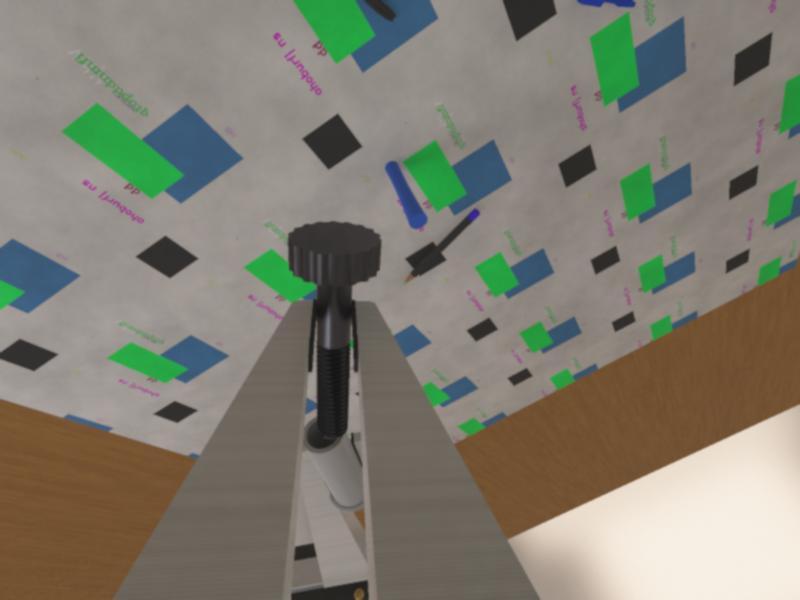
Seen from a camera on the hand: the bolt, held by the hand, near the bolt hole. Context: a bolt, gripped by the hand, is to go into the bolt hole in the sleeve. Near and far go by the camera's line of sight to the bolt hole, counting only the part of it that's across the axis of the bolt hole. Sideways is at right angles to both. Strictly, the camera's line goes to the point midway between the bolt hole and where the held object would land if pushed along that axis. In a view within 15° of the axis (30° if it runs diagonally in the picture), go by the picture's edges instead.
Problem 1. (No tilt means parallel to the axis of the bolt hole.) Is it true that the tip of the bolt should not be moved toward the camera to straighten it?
Yes

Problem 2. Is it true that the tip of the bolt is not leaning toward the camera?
No

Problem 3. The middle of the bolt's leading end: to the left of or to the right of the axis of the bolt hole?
right

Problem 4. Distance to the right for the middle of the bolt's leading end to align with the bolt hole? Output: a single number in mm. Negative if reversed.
-3

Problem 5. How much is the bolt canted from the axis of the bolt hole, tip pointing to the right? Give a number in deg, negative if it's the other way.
-19

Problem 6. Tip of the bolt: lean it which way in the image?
Right
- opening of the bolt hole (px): (322, 433)
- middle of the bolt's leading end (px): (332, 428)
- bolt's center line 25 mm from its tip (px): (333, 363)
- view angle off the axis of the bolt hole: 34 degrees
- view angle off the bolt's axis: 48 degrees
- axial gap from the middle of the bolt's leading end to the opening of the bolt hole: 2 mm
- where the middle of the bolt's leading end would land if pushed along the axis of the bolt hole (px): (333, 431)
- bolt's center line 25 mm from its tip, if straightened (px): (310, 382)
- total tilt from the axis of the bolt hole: 22 degrees
